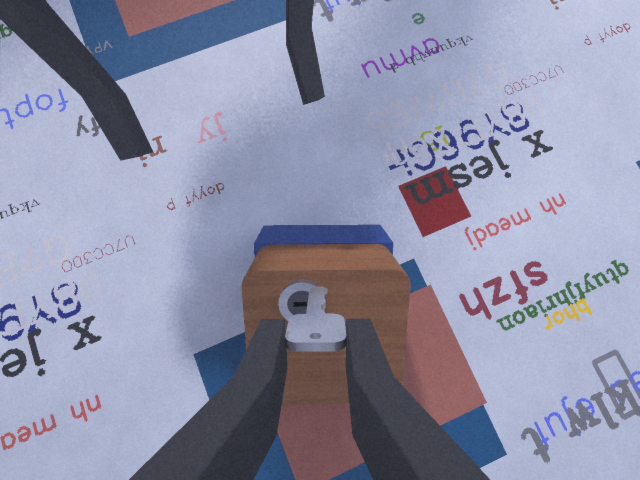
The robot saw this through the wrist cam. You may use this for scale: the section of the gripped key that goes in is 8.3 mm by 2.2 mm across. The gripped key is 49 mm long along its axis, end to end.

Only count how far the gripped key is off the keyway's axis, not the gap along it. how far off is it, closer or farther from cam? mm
closer, 9.3 mm
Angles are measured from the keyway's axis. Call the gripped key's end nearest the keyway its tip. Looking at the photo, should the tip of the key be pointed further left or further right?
It should be pointed further left.
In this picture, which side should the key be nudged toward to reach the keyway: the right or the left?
It should be nudged toward the left.
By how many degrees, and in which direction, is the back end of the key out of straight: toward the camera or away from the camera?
3°, toward the camera
